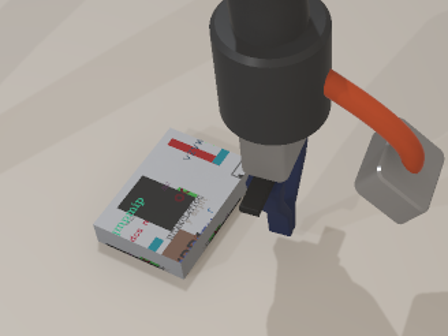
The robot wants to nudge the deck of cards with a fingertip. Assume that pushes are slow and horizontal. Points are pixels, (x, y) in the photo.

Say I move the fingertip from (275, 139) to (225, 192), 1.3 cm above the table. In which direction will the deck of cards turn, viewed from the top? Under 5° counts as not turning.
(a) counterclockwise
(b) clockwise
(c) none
b
